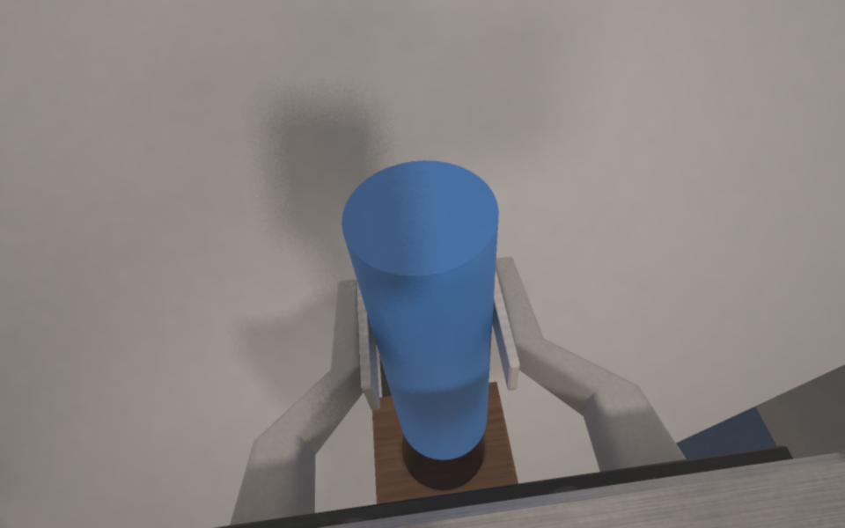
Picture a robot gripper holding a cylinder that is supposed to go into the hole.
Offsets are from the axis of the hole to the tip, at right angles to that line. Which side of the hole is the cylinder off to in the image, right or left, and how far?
Right, 2 mm
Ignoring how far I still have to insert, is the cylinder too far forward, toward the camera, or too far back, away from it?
It's too far back.
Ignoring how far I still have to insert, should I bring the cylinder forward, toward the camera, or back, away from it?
I should bring it forward.
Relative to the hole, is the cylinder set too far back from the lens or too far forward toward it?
Too far back from the lens, 1 mm.
